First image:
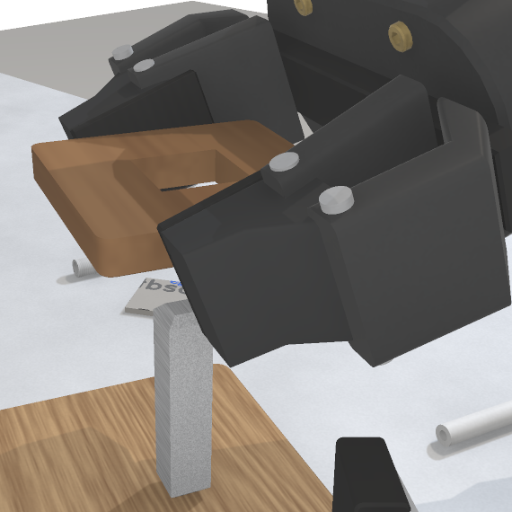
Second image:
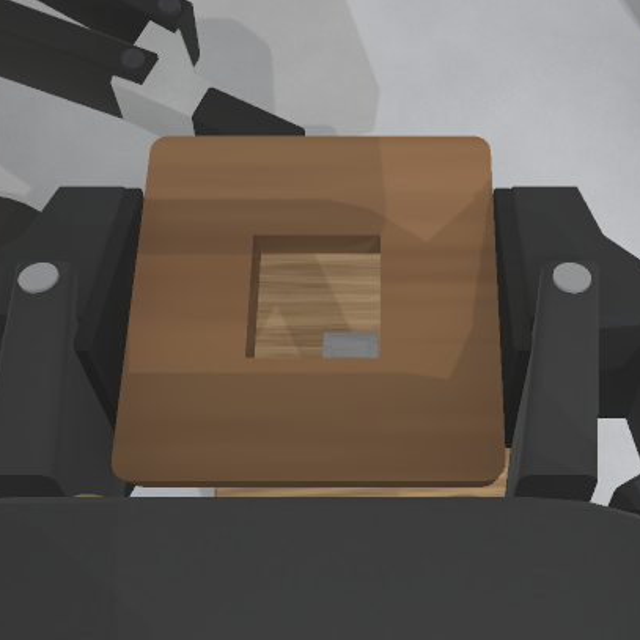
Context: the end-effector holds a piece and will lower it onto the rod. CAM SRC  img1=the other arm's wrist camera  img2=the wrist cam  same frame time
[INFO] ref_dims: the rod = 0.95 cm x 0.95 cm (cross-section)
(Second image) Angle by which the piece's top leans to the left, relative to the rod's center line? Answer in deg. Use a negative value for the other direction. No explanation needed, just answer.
0.3
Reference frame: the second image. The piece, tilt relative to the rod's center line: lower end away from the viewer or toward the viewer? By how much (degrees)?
0.0 deg
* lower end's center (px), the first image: (190, 203)
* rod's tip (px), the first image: (182, 306)
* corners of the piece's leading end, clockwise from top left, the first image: (31, 176), (252, 148), (373, 233), (101, 280)
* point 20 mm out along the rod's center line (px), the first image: (182, 215)
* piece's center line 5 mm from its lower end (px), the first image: (190, 177)
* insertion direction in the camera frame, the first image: [-0.01, 0.89, 0.46]
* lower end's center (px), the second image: (319, 310)
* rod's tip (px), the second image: (350, 355)
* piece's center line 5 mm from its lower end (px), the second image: (316, 298)
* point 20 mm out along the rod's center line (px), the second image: (343, 317)
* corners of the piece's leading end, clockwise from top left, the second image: (164, 159), (485, 159), (500, 487), (125, 487)
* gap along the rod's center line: 23.8 mm
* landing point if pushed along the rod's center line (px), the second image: (330, 357)
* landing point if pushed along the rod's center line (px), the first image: (190, 313)
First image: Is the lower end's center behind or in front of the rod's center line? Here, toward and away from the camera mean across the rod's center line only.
in front
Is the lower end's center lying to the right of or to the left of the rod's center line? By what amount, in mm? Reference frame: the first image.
right, 1.4 mm
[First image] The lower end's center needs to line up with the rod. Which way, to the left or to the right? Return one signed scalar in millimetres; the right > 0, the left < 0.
-1.4
